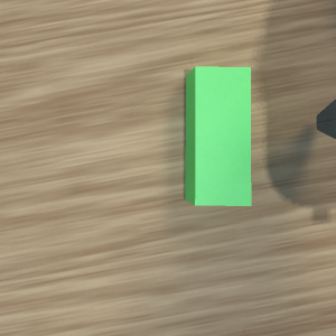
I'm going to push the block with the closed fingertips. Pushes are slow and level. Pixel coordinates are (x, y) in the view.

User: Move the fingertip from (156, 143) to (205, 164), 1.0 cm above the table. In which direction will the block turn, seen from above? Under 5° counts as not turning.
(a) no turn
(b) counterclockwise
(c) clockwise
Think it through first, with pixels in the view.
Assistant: In the view, it goes mostly right.
The center of mass is at (216, 136).
The push's line passes below the center of mass.
Pushing right, below the center of mass, turns it counterclockwise.
Answer: b
